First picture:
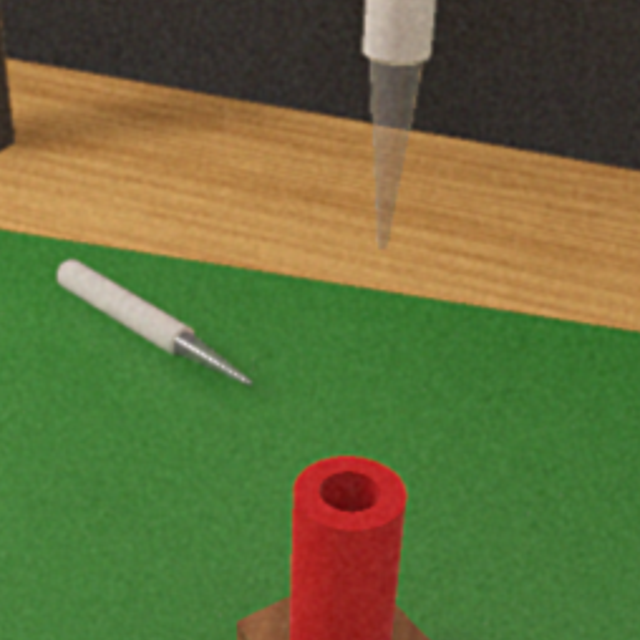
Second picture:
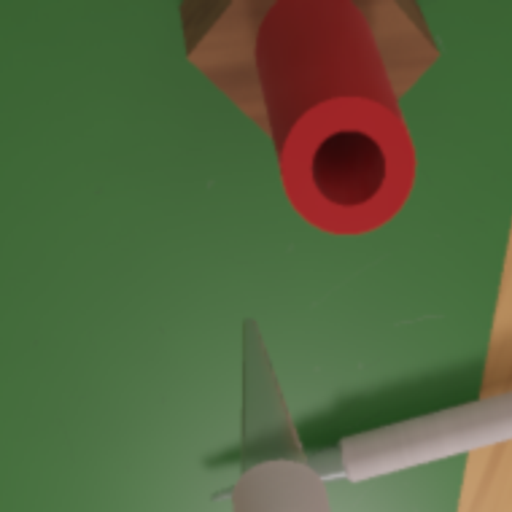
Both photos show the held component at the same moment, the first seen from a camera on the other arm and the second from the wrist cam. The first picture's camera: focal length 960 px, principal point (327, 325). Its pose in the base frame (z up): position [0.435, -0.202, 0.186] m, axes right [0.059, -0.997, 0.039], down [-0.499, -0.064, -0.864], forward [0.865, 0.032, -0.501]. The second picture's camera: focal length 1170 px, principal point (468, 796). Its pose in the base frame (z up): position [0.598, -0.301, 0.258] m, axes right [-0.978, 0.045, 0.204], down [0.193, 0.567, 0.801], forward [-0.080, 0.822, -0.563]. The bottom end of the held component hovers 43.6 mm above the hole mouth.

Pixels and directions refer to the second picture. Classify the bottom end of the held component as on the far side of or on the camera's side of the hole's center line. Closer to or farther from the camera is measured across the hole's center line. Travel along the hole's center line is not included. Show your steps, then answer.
The second picture: leading end at (249, 323), hole at (349, 169)
The first picture: leading end at (382, 247), hole at (350, 491)
Let g be the gap along the axis, d the offset away from the second picture's camera, and s the offset to the right in the second picture
s ≈ -19.9 mm
In the second picture it looks 14.2 mm out along the axis: 0.46 g + 0.89 d + 0.09 s = 14.2
In the first picture it looks 46.4 mm out along the axis: 0.77 g - 0.04 d - 0.64 s = 46.4
Solving: g = 43.5 mm, d = -4.5 mm
Final answer: Camera's side

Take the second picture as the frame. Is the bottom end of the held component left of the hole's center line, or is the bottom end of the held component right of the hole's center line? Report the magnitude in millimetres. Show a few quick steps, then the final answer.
Leading end at (249, 323), hole at (349, 169)
Gap along the axis ≈ 43.6 mm
Pushed straight in, it lands at (222, 167)
Its miss has a component of 122.6 px left
Scale that way ≈ 6.17 px/mm
Offset = 122.6 / 6.17 = 19.9 mm
Final answer: 19.9 mm left
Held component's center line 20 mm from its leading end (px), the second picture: (264, 411)
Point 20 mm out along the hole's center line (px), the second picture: (368, 233)
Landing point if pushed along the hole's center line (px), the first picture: (368, 431)
